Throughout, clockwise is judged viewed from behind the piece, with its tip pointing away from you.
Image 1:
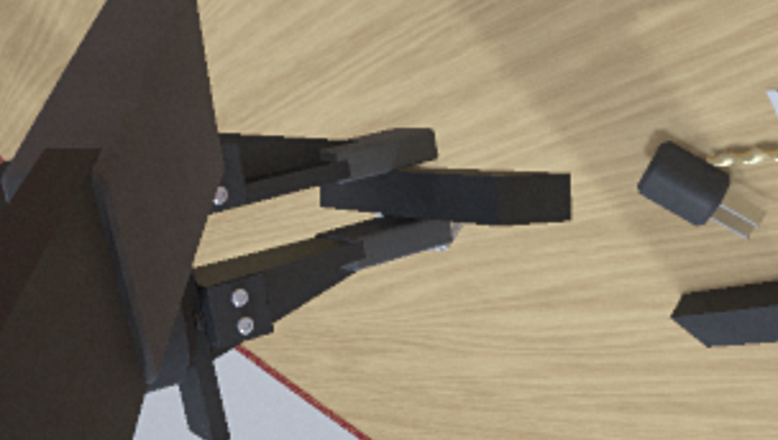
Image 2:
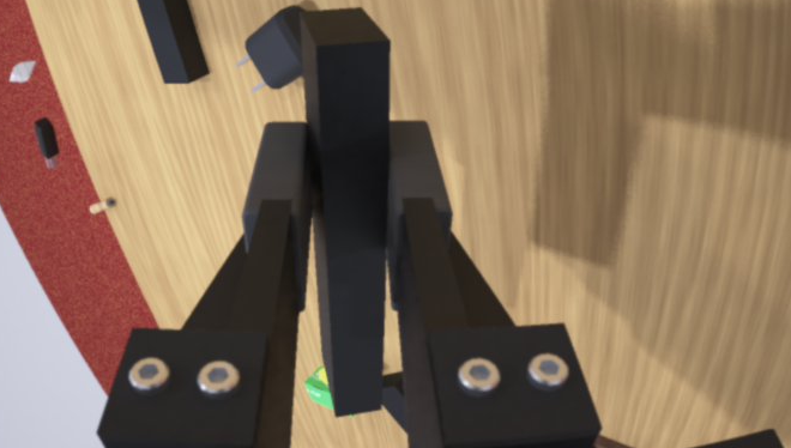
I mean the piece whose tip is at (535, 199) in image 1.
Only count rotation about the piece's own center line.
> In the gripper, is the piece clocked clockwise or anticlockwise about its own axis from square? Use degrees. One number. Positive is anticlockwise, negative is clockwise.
10.5
